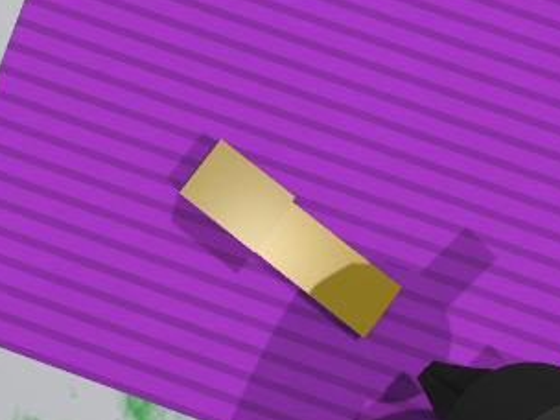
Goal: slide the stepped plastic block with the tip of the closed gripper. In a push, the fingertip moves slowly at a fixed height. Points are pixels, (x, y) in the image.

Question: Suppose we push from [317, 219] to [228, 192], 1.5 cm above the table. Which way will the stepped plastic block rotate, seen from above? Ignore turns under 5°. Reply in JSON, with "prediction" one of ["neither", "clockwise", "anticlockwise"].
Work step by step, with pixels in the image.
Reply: In the image, it goes mostly left.
The center of mass is at [261, 216].
The push's line passes above the center of mass.
Pushing left, above the center of mass, turns it counterclockwise.
Answer: {"prediction": "anticlockwise"}
